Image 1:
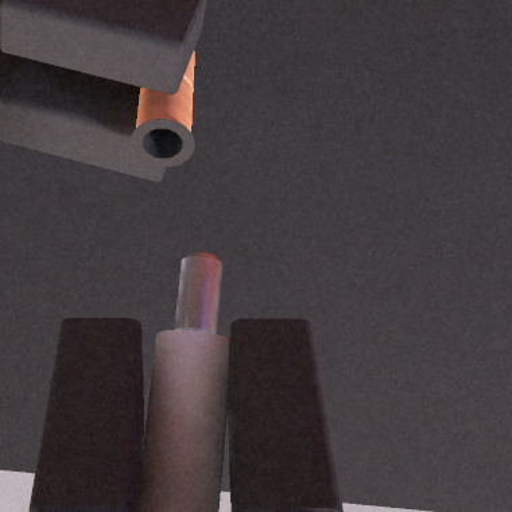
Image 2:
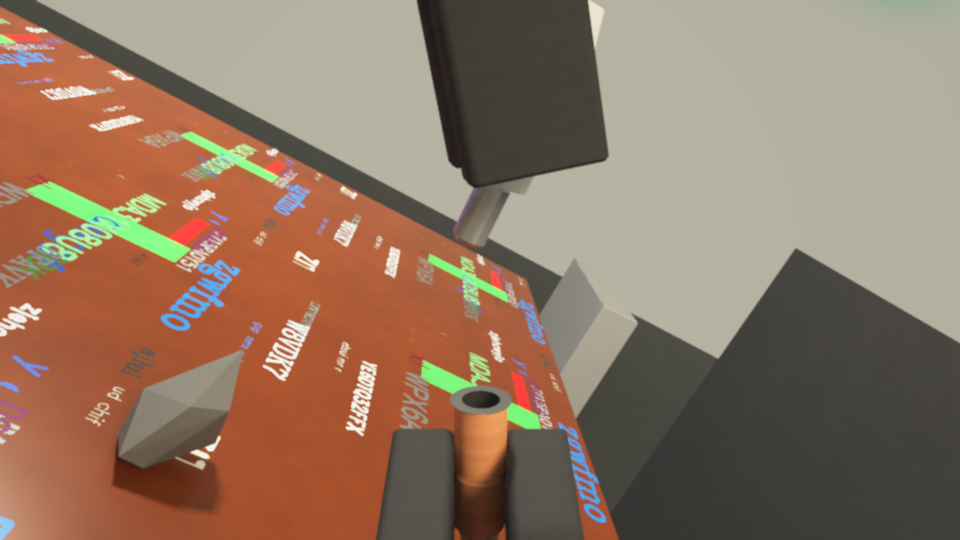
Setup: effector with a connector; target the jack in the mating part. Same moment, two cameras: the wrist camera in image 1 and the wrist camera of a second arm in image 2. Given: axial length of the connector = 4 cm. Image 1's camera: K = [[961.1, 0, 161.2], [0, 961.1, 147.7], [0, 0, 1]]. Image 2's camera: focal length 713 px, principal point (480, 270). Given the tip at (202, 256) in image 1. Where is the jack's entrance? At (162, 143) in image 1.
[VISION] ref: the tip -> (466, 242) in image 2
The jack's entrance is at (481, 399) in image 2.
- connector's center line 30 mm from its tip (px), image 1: (178, 496)
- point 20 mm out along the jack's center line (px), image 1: (154, 240)
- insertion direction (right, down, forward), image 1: [0.05, -0.66, 0.75]
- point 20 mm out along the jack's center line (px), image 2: (482, 280)
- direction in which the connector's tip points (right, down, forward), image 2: [-0.43, 0.86, 0.28]
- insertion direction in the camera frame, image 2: [-0.01, 0.96, 0.29]
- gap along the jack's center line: 24 mm
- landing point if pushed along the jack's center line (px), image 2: (465, 381)
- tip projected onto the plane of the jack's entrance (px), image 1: (206, 136)
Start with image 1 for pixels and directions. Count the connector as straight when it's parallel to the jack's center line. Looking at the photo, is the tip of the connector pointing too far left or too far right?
It's pointing too far right.
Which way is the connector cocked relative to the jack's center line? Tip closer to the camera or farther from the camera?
closer
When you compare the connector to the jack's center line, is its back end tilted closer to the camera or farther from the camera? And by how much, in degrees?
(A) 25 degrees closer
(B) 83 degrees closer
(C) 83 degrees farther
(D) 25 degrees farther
D
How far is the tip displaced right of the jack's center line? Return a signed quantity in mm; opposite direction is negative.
7
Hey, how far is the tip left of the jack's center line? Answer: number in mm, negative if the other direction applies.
-7
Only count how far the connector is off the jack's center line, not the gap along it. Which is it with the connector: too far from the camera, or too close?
Too close to the camera, 2 mm.
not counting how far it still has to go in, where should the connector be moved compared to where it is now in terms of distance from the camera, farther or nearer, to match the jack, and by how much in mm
farther, 2 mm
